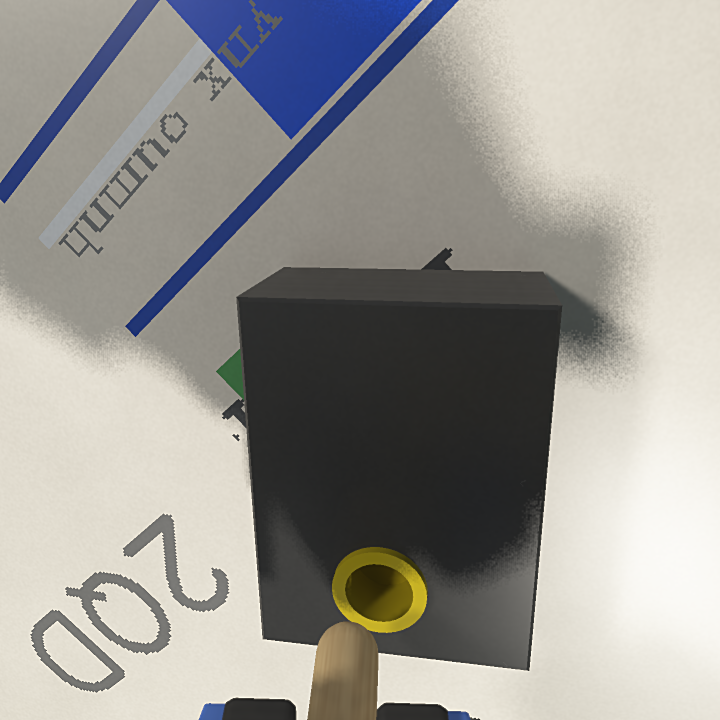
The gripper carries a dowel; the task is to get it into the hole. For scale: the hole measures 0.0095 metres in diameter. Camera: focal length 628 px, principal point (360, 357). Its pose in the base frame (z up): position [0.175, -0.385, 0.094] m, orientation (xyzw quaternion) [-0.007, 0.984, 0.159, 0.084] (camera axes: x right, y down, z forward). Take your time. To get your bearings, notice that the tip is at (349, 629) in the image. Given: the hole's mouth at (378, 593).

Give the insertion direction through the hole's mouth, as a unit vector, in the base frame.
[0.00, 0.00, -1.00]

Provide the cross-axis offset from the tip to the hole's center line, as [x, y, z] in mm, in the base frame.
[-2.7, 0.1, 0.0]

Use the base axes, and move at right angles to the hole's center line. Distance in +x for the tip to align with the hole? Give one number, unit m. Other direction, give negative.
-0.0027

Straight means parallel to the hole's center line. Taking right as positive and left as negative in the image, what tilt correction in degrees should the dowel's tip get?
8°

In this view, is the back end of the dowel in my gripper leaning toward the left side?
No

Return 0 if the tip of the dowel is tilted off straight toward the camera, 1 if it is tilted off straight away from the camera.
0

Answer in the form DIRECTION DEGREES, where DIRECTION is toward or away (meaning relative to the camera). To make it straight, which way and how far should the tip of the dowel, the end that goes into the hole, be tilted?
away 8

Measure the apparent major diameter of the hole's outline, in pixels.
69 px

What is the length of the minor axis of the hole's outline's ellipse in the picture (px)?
56 px

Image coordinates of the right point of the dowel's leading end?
(362, 631)

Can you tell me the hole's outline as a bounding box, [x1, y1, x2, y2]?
[345, 564, 412, 621]

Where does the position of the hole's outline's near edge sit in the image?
(385, 565)

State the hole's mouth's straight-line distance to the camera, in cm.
9.2 cm

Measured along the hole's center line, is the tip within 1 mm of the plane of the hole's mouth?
no

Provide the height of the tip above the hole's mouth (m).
0.0074 m

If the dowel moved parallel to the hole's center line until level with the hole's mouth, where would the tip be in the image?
(359, 590)

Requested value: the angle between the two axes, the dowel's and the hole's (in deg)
12 deg

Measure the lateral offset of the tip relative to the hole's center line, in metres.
0.0027 m
